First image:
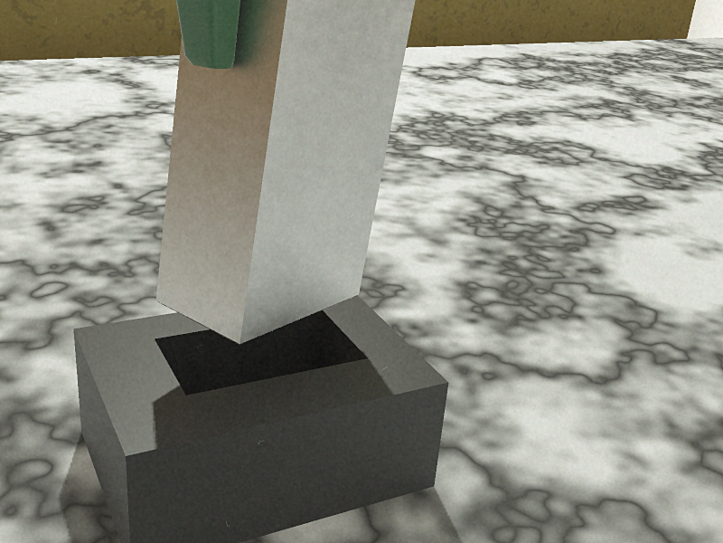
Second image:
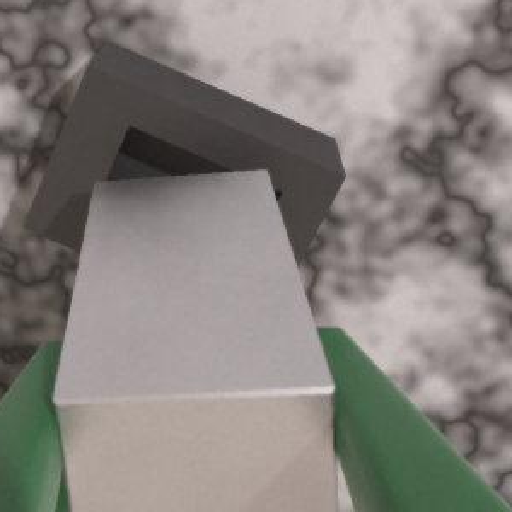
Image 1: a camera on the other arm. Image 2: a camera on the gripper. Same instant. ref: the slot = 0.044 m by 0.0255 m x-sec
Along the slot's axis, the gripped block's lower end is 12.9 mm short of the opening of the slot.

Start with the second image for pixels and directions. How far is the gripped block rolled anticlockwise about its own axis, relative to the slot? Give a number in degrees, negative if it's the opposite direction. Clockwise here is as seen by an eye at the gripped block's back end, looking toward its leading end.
+28
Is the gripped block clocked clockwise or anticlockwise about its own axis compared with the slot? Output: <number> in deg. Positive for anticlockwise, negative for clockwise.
+28
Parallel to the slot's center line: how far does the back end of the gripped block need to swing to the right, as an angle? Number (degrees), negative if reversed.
-7
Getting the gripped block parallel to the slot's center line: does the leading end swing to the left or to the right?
right
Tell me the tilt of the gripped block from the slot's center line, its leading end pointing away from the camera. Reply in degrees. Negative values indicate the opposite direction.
-1
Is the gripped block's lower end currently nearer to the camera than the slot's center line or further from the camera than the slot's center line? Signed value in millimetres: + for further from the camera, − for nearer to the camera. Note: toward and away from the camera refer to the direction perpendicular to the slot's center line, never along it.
-0.2
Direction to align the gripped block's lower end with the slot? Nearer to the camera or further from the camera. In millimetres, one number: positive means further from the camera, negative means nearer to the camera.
+0.2
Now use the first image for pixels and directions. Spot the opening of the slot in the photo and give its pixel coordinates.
(260, 348)
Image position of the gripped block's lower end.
(262, 299)
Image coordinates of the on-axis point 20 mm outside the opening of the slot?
(263, 272)
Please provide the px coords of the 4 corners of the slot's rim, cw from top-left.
(154, 338), (322, 310), (368, 358), (185, 395)
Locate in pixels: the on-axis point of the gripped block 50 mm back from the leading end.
(294, 83)
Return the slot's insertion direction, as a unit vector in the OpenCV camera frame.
[-0.08, 0.90, 0.42]
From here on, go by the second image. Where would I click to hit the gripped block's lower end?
(183, 218)
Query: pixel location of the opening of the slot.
(186, 198)
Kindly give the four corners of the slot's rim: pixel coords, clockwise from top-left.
(129, 125), (282, 192), (242, 270), (95, 204)
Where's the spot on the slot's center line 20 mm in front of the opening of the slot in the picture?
(180, 231)
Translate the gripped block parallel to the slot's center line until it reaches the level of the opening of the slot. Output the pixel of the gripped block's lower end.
(187, 198)
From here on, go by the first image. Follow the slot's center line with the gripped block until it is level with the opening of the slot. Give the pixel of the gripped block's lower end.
(261, 347)
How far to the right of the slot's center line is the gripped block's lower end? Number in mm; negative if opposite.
+0.1
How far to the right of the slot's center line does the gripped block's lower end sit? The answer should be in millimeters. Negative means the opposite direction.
+0.1
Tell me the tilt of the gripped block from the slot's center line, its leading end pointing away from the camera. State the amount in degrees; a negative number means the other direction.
-3
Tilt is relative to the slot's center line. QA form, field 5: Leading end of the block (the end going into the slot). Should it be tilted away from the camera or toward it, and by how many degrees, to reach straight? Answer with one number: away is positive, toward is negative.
3°
